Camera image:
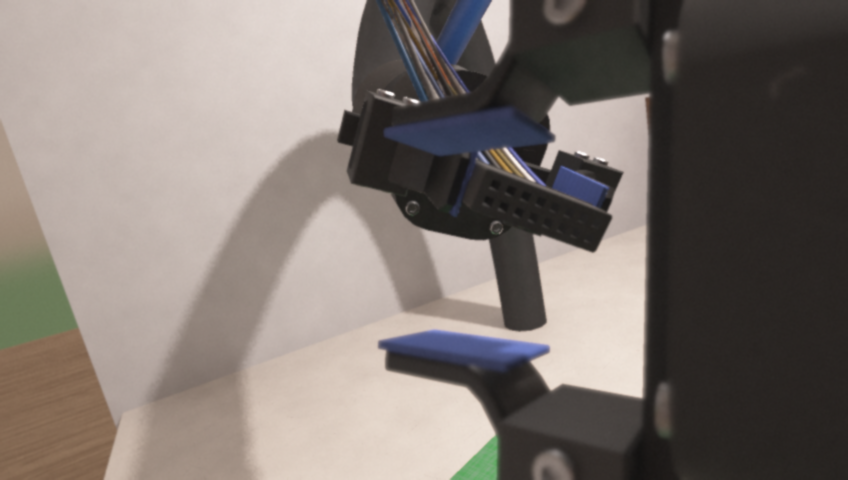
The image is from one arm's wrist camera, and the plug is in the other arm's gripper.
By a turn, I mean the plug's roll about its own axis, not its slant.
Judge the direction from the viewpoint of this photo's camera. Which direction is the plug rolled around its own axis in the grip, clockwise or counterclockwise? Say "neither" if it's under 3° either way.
Clockwise
